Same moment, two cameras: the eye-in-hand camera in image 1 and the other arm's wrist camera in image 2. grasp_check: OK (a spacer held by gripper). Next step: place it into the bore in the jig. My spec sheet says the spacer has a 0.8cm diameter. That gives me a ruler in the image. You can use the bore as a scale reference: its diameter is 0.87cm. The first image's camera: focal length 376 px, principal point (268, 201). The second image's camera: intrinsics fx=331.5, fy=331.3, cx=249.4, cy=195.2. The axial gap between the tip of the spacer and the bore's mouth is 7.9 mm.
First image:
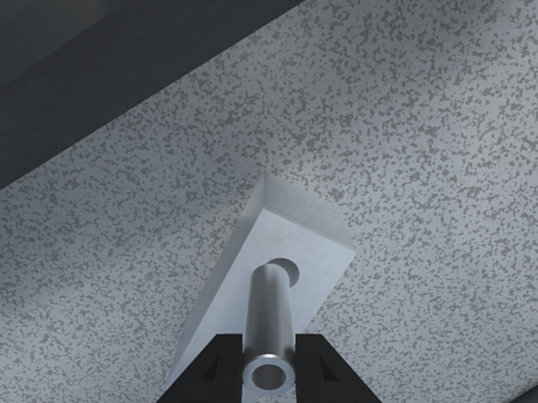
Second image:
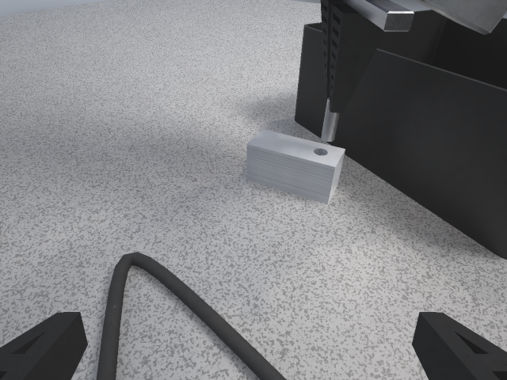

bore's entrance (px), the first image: (280, 274)
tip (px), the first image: (269, 280)
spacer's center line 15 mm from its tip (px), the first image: (269, 330)
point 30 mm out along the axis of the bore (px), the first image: (285, 381)
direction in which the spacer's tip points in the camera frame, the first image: [0.01, -0.36, 0.93]
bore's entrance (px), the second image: (320, 151)
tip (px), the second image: (327, 138)
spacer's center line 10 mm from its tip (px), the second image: (330, 123)
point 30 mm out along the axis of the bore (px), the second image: (328, 105)
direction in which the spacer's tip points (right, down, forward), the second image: [-0.02, 0.79, 0.61]
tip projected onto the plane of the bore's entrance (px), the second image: (325, 150)
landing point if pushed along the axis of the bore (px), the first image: (269, 260)

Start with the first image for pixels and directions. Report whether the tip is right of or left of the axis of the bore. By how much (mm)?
2.3 mm left

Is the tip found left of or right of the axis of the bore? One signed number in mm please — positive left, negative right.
2.3

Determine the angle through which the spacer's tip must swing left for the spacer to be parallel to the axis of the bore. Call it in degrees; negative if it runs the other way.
0

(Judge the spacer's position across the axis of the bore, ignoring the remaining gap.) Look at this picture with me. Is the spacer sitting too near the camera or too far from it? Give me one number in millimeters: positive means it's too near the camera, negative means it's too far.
+3.6 mm

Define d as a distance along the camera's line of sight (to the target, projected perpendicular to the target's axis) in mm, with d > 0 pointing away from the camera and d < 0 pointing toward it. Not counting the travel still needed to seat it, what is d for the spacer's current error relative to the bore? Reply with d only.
-3.6

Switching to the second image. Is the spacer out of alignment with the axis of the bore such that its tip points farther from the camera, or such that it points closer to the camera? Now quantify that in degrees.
0 degrees

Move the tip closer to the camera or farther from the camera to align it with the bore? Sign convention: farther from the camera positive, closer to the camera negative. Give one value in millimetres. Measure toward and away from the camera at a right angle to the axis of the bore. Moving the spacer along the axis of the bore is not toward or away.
-3.3

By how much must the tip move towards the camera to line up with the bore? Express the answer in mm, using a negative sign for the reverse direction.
3.3
